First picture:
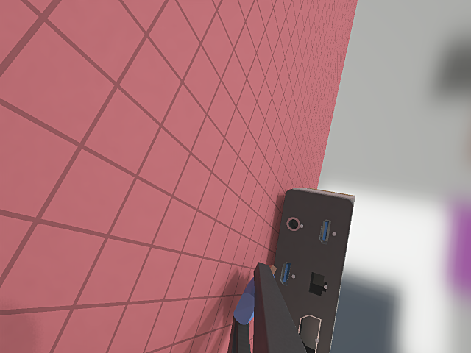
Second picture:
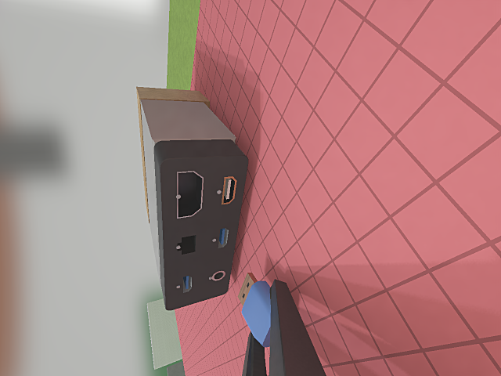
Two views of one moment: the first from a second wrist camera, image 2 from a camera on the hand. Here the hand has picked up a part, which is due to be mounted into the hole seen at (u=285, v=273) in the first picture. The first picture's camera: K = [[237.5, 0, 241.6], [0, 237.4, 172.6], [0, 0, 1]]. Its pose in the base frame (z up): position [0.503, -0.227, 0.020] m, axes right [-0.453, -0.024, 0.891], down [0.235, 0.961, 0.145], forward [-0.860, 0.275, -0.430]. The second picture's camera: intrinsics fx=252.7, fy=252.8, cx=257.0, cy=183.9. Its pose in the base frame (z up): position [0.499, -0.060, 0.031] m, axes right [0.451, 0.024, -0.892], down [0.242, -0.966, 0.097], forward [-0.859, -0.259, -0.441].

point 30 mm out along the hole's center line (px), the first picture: [270, 291]
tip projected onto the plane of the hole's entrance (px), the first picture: [282, 261]
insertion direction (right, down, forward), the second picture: [-0.42, -0.52, 0.74]
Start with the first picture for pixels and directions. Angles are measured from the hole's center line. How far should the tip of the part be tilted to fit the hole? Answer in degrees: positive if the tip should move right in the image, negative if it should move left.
-2.2°
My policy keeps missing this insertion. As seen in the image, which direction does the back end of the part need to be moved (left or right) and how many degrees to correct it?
Right, 2.2 degrees
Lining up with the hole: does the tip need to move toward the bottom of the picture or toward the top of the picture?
down
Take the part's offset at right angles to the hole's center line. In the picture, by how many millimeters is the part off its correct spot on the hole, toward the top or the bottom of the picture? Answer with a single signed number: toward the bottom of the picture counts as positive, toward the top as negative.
-7.0 mm
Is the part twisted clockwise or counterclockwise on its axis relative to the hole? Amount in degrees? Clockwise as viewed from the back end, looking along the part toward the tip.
clockwise, 18.5°
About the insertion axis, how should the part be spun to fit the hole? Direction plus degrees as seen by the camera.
CCW 18.5°
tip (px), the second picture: [246, 284]
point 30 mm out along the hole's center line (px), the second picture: [244, 281]
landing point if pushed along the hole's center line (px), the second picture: [227, 245]
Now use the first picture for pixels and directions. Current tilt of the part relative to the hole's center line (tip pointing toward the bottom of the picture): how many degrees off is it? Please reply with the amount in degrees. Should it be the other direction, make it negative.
-11.1
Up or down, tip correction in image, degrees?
Down 11.1°
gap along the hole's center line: 27.3 mm
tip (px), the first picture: [268, 275]
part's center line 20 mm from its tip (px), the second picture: [265, 315]
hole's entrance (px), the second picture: [223, 238]
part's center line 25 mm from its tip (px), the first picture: [248, 304]
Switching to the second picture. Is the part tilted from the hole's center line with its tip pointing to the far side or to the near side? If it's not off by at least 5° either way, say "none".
far side
